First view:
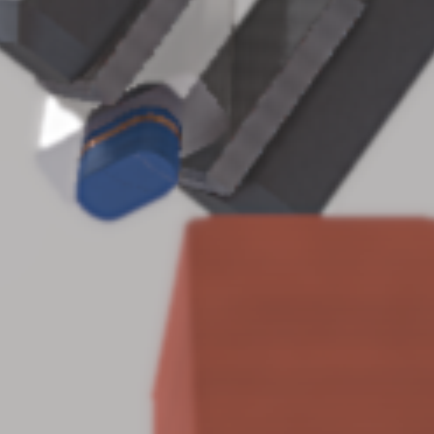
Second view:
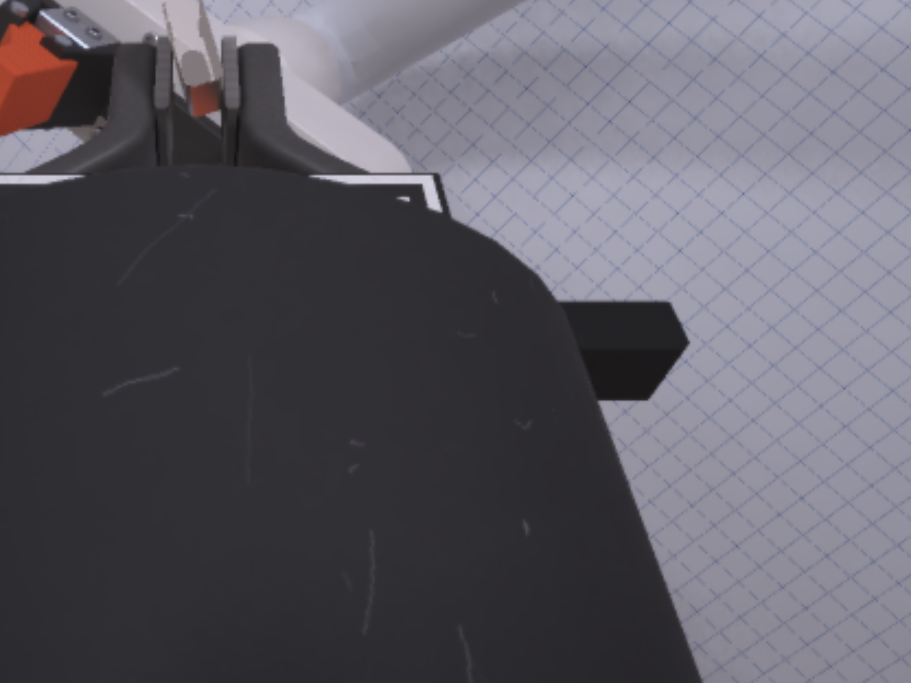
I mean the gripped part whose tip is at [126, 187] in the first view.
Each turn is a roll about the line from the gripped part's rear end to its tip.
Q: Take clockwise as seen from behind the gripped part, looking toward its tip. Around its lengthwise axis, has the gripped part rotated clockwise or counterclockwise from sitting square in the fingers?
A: counterclockwise

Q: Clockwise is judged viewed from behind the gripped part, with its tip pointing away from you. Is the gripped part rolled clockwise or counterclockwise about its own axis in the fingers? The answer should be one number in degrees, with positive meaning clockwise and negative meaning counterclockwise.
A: -16

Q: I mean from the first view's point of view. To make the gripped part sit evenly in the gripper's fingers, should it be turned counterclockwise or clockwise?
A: counterclockwise

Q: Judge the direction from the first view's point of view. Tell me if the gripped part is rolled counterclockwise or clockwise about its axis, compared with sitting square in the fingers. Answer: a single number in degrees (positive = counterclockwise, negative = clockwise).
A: -16
